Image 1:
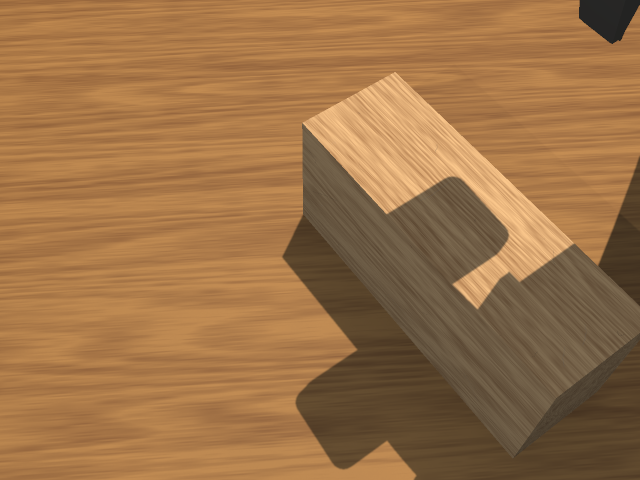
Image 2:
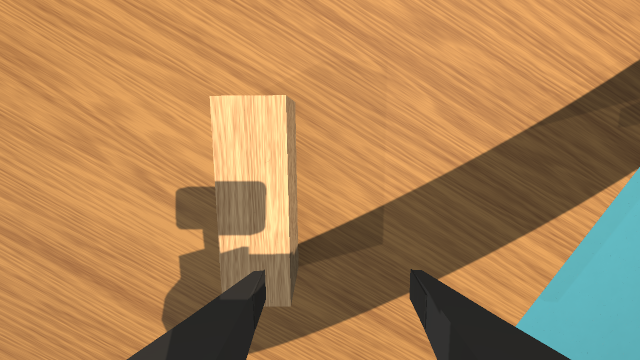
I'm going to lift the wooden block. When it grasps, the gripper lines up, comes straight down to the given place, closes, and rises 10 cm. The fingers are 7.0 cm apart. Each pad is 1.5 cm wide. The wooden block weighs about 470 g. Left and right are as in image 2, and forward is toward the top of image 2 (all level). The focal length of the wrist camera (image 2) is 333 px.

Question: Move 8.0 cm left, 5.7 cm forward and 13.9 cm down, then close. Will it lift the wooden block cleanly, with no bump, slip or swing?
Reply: No

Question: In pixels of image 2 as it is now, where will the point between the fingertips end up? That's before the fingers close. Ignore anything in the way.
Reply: [240, 146]

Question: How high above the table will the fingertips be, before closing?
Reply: 4.5 cm

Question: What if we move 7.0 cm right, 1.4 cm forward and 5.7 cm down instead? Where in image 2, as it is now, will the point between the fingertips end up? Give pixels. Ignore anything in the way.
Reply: [443, 223]

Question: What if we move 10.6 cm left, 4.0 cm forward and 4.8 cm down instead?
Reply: [161, 184]

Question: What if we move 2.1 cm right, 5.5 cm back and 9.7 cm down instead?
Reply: [358, 290]

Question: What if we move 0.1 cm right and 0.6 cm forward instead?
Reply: [338, 272]
